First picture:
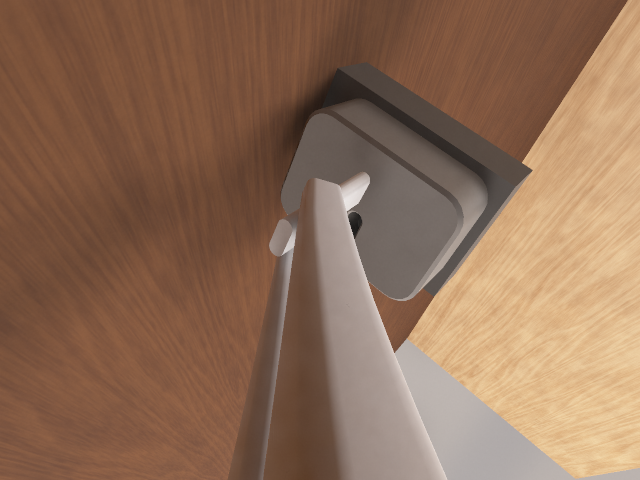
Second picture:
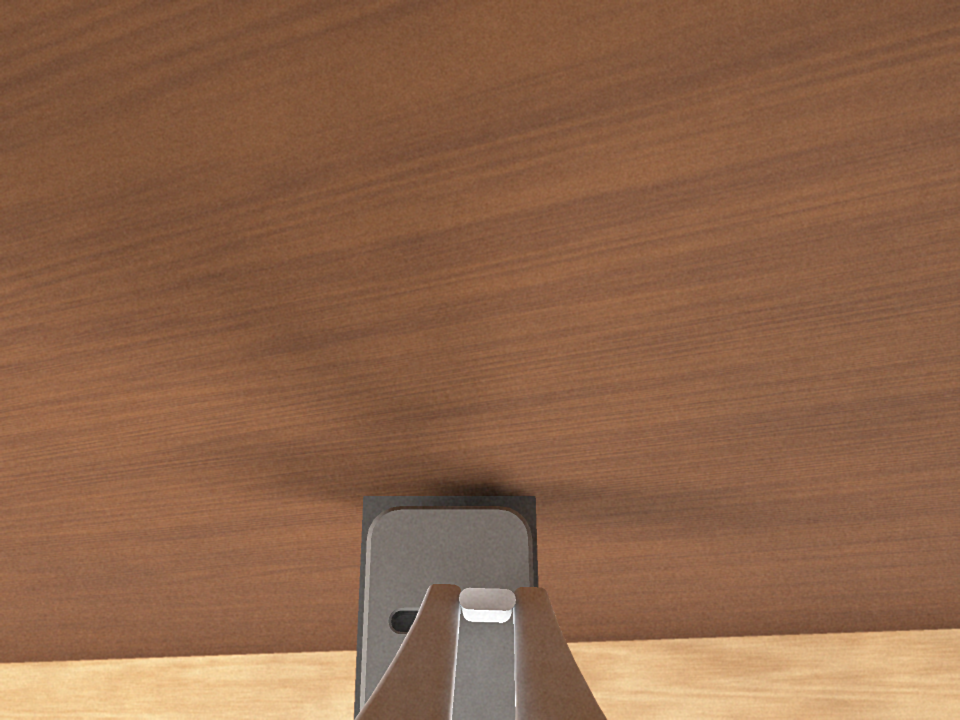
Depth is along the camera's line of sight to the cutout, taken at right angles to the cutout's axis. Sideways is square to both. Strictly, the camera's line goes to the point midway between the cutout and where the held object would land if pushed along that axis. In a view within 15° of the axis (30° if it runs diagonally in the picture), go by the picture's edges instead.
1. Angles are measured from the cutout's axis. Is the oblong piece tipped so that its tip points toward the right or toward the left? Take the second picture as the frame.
Its tip points toward the right.
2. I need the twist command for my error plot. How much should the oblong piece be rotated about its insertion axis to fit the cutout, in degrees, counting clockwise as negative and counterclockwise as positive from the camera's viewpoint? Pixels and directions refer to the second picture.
2°
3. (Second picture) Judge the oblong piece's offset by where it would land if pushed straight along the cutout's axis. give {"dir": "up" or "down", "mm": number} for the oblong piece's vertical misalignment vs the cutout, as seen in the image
{"dir": "up", "mm": 1.3}
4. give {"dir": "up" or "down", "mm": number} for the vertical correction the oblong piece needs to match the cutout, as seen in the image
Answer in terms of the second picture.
{"dir": "down", "mm": 1.3}
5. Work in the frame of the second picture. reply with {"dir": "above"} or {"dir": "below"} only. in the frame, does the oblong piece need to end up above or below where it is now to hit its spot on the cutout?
{"dir": "below"}
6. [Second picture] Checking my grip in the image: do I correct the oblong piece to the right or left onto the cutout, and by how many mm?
Left, 15.0 mm
